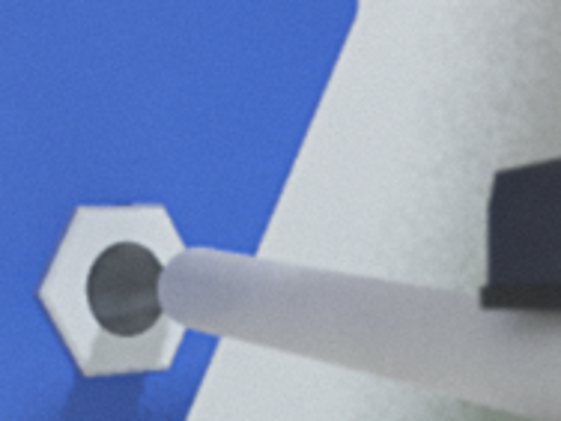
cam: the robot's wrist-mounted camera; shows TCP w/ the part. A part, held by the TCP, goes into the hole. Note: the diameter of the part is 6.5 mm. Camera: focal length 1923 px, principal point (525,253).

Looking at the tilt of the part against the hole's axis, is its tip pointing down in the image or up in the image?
Up
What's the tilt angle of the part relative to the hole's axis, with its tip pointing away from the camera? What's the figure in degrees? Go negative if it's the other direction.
12
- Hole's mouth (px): (127,289)
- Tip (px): (196,287)
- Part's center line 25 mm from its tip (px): (336,318)
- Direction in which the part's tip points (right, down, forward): [-0.54, -0.07, 0.84]
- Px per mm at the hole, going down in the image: 11.9
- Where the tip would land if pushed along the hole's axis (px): (129,287)
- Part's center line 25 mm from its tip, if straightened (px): (400,288)
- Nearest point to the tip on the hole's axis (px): (194,289)
